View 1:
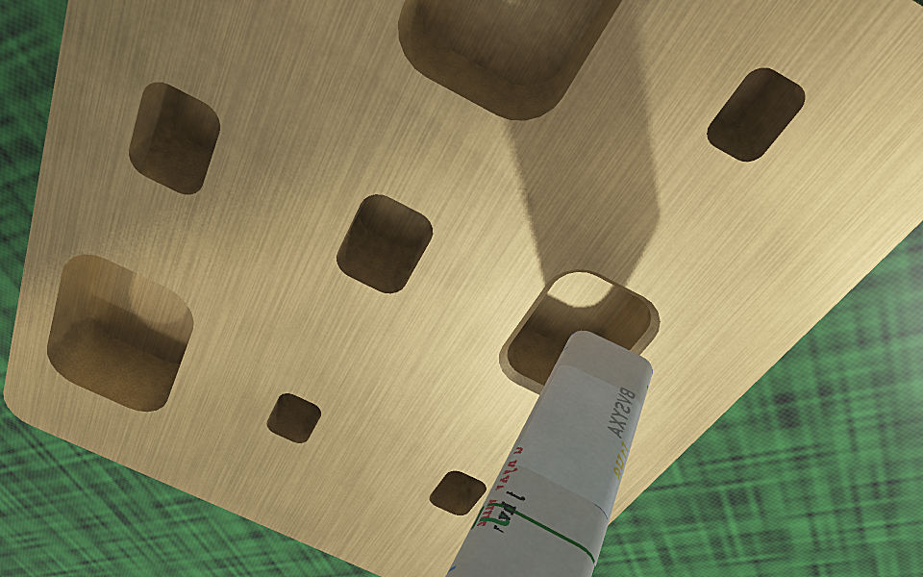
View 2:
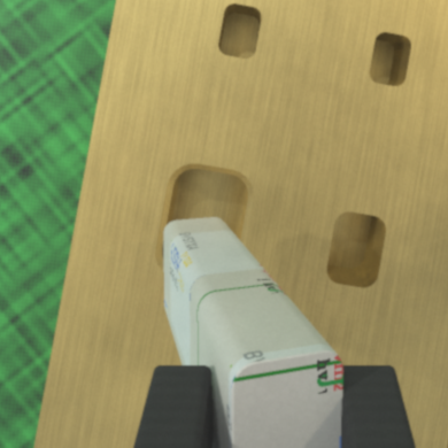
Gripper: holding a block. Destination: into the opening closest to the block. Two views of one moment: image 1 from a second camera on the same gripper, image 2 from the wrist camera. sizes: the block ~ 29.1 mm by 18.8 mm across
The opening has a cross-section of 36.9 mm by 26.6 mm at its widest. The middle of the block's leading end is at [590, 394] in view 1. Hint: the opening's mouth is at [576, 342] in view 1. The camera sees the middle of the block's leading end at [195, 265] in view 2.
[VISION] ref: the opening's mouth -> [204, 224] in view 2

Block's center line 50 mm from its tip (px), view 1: [524, 557]
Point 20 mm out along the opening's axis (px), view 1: [575, 395]
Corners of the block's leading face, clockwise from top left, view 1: [575, 324], [658, 363], [605, 460], [530, 422]
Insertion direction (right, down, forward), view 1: [0.14, -0.55, 0.82]
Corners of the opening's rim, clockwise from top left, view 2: [176, 165], [251, 178], [233, 282], [157, 270]
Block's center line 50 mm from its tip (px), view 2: [235, 341]
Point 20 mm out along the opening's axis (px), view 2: [200, 238]
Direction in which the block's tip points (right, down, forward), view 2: [-0.31, -0.05, 0.95]
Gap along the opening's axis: 26.1 mm
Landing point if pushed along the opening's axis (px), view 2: [201, 243]
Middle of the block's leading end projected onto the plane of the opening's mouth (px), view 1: [591, 324]
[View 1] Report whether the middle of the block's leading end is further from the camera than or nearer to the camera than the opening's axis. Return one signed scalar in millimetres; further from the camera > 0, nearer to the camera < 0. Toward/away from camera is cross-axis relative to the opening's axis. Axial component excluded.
-5.8
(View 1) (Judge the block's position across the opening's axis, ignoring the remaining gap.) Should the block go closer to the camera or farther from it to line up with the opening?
Farther
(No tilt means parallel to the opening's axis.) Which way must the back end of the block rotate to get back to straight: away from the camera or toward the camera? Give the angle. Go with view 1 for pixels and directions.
Away from the camera, 8°
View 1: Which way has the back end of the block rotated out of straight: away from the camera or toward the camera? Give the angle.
Toward the camera, 8°
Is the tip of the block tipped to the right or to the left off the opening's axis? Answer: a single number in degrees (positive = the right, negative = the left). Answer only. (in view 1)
13
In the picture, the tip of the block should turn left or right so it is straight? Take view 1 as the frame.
left
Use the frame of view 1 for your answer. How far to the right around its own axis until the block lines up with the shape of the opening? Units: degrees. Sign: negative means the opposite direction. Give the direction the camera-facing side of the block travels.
11
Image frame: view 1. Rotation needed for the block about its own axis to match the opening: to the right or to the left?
Right
